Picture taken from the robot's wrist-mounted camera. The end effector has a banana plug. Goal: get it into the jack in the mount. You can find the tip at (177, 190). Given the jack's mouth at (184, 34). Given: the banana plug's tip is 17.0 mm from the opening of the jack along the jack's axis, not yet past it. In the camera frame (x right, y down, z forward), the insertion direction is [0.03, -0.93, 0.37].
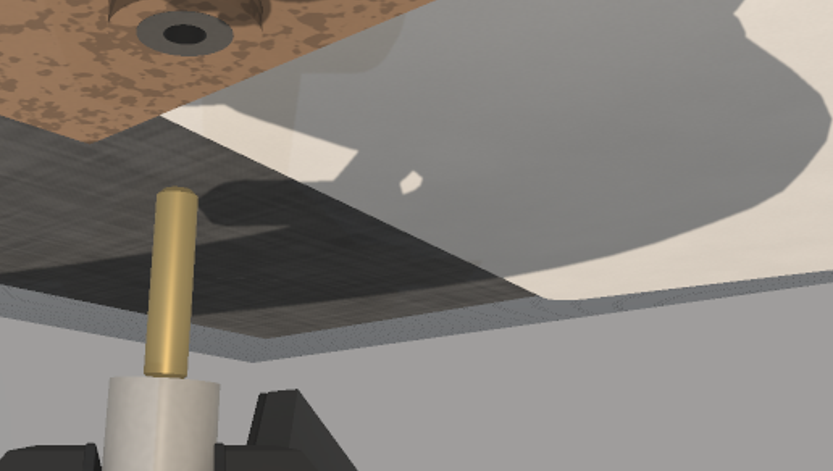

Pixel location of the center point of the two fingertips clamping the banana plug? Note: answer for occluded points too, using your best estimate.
(157, 457)
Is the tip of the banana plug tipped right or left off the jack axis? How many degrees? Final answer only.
1.2° right
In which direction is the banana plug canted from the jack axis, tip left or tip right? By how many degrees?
1.2° right
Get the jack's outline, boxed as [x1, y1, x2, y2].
[163, 24, 206, 44]
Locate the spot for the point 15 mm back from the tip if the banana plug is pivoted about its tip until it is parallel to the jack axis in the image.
(170, 346)
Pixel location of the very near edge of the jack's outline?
(185, 24)
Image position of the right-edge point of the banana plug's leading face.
(192, 191)
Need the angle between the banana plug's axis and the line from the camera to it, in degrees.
75.7
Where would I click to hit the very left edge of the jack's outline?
(163, 33)
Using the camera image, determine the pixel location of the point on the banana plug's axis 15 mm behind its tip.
(167, 348)
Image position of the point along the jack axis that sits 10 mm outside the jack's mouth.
(180, 124)
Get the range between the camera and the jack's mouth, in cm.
10.4 cm
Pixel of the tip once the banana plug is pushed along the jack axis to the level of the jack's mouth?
(184, 33)
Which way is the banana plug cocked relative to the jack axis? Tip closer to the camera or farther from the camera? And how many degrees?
4.2° closer
